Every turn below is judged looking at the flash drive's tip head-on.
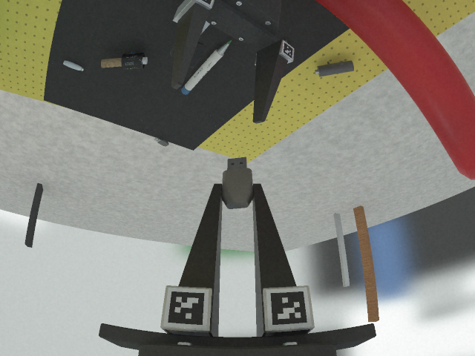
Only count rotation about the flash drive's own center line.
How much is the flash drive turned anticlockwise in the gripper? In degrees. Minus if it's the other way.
-8.4
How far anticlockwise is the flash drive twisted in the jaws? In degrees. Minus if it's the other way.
-8.4
